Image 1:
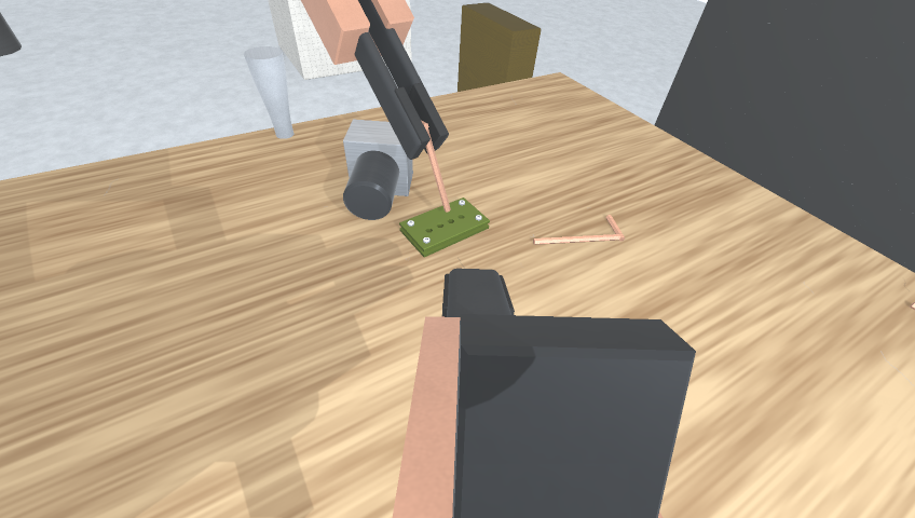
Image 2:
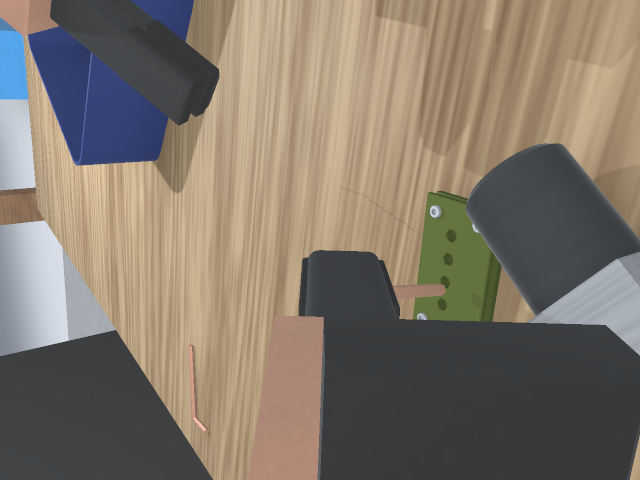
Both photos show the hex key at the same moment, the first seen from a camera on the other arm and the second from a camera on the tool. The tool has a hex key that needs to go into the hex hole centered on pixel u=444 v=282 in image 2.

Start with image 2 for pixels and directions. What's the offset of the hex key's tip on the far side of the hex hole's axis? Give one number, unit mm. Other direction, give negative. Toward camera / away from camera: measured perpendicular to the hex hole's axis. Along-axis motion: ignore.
-3.5
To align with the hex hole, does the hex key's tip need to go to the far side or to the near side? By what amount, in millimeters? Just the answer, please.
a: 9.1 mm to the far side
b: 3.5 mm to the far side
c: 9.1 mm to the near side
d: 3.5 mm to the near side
b
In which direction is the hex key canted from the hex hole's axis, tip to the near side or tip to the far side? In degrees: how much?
Far side, 13°
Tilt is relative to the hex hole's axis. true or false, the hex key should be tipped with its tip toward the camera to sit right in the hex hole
true
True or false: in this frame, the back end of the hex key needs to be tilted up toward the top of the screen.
False
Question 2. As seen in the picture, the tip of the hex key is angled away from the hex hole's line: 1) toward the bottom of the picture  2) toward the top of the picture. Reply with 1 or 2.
1
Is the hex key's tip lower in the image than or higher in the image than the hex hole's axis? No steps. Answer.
Lower
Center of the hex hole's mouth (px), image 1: [450, 220]
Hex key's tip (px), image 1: [447, 210]
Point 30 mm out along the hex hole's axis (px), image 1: [453, 183]
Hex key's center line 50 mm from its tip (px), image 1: [428, 144]
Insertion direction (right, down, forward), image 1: [-0.06, 0.70, 0.71]
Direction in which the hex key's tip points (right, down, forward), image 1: [0.20, 0.67, 0.71]
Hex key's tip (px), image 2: [441, 289]
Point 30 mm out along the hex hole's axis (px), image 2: [380, 299]
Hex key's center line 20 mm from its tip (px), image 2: [406, 291]
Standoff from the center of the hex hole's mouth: 6.2 mm
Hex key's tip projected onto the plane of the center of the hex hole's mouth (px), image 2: [453, 286]
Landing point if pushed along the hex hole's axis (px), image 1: [447, 217]
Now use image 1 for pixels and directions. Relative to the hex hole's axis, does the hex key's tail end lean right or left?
Left
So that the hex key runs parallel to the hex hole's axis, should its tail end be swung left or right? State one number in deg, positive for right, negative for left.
15
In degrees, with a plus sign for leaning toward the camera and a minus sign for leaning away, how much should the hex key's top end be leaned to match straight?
-2°
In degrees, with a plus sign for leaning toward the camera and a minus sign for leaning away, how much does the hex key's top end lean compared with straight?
+2°
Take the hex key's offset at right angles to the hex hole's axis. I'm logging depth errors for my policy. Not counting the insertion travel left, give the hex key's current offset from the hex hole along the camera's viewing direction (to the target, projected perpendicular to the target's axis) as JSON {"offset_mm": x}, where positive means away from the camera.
{"offset_mm": 3.2}
